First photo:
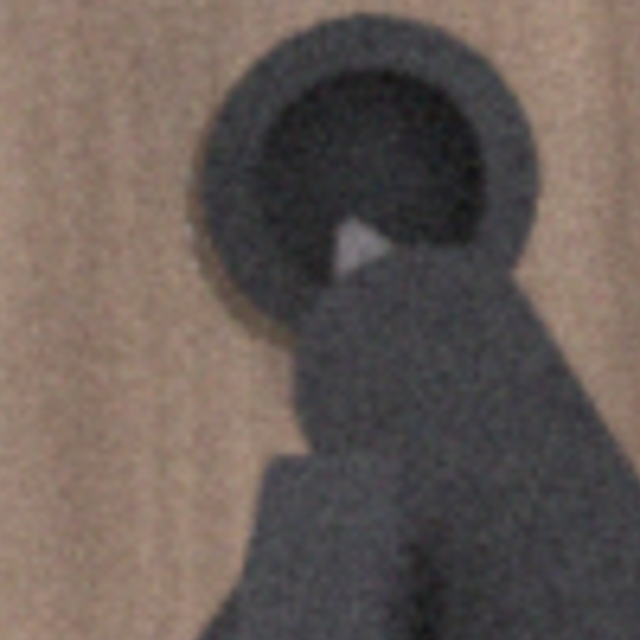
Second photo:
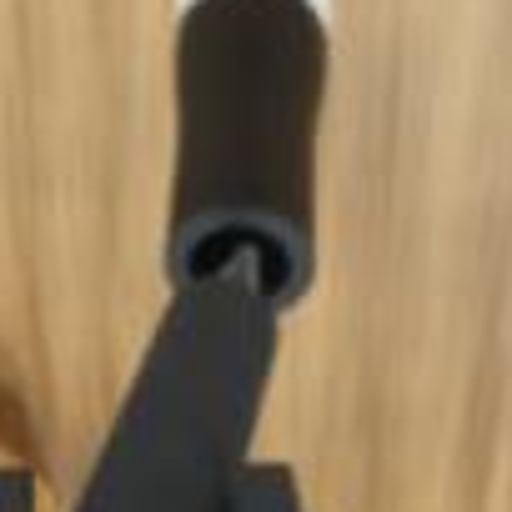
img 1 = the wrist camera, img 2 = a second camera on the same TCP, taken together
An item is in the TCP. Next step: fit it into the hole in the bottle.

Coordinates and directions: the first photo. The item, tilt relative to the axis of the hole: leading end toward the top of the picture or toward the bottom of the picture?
Up
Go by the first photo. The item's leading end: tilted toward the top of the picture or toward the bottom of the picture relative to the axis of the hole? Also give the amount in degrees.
Up, 18 degrees
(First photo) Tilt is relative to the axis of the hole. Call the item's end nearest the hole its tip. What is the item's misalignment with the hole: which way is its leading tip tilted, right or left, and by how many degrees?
Left, 7 degrees
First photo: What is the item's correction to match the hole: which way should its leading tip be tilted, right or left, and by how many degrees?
Right, 7 degrees
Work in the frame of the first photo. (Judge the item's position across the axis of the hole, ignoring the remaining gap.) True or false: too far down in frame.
True
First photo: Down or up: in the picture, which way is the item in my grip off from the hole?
down
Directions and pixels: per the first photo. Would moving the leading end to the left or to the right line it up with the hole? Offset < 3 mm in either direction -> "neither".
neither
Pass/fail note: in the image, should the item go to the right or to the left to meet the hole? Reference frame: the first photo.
To the right
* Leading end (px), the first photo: (352, 234)
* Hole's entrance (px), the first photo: (372, 181)
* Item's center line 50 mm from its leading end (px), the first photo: (519, 571)
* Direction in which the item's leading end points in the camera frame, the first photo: [-0.25, -0.16, 0.96]
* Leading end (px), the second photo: (249, 251)
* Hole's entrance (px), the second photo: (239, 265)
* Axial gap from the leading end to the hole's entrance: 0 mm
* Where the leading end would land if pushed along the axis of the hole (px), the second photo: (249, 248)
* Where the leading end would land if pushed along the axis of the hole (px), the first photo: (351, 234)
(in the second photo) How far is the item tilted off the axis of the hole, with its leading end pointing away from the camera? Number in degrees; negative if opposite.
18
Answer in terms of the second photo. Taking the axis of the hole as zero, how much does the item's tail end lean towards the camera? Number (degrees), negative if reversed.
18
